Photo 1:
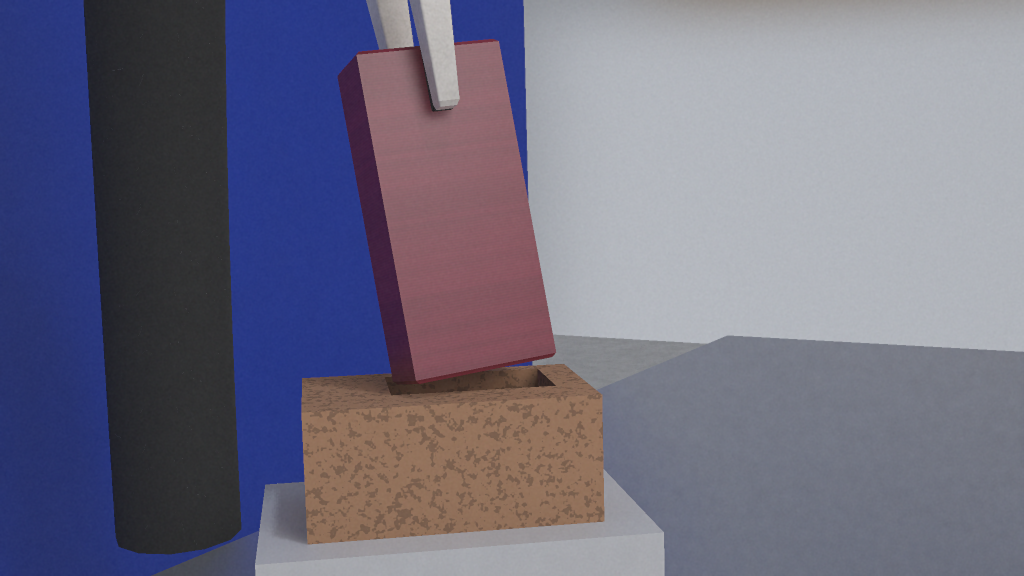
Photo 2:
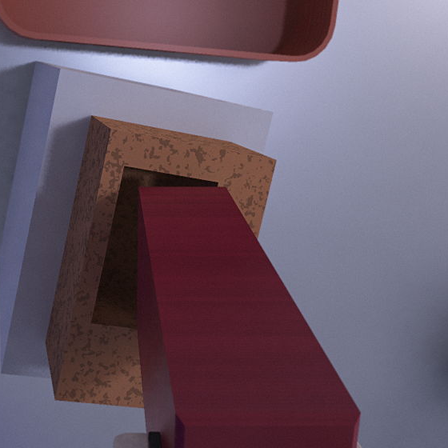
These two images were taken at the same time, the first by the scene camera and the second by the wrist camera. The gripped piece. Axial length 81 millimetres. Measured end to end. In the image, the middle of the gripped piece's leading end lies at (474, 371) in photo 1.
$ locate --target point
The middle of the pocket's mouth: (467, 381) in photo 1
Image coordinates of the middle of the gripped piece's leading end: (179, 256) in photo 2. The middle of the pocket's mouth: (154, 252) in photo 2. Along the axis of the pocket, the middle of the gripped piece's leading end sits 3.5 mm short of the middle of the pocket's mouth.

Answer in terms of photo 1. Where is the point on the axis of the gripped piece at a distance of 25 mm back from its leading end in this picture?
(456, 272)
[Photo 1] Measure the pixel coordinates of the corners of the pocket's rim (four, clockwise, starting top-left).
(384, 377), (537, 368), (556, 385), (390, 395)
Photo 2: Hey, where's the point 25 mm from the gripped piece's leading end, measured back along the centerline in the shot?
(193, 308)
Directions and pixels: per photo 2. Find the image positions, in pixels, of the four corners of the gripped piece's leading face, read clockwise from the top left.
(142, 189), (220, 189), (214, 319), (140, 319)
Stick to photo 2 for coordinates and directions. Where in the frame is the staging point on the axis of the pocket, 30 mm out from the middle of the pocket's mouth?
(192, 301)
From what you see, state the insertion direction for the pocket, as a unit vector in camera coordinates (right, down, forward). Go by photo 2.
[-0.18, -0.15, 0.97]
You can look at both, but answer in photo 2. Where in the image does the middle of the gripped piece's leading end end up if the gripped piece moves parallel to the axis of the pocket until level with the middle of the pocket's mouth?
(175, 251)
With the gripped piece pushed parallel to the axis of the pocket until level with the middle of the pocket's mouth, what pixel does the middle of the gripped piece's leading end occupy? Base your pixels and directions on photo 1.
(474, 384)
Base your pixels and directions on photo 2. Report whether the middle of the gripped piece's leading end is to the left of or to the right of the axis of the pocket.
right
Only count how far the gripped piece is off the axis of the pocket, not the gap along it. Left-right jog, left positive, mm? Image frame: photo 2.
5.3 mm
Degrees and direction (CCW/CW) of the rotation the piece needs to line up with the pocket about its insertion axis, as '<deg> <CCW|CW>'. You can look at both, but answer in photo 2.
12 CW
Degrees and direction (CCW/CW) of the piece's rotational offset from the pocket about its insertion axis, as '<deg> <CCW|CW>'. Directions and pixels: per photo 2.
12 CCW
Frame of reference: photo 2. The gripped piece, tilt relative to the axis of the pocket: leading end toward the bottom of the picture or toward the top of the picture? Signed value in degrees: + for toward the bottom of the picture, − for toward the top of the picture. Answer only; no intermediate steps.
-6
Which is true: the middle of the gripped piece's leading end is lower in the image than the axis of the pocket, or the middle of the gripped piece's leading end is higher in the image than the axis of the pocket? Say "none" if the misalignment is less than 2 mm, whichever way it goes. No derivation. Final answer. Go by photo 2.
none
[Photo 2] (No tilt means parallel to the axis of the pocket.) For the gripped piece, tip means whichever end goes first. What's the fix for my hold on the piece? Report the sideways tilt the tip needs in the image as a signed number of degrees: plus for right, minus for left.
-10°
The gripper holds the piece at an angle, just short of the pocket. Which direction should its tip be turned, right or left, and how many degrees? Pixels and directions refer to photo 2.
Left, 10 degrees
